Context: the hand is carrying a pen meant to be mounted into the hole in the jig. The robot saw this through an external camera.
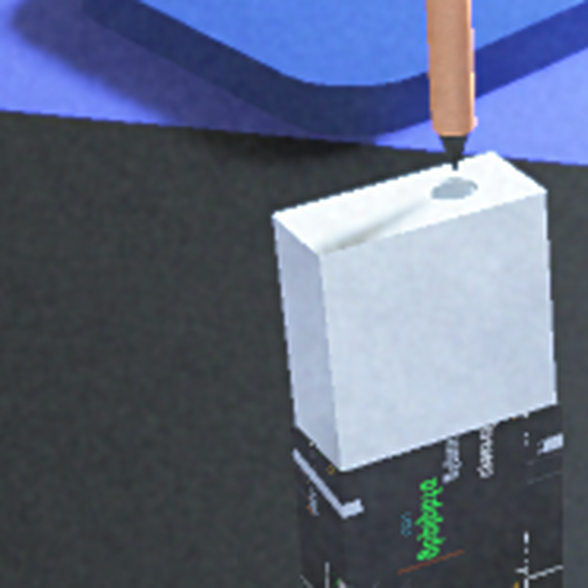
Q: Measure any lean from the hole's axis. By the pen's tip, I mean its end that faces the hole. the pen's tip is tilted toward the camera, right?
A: no

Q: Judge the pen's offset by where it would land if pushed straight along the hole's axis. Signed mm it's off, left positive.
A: -1.1 mm

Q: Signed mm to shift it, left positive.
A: 1.1 mm

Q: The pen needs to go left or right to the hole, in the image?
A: Left
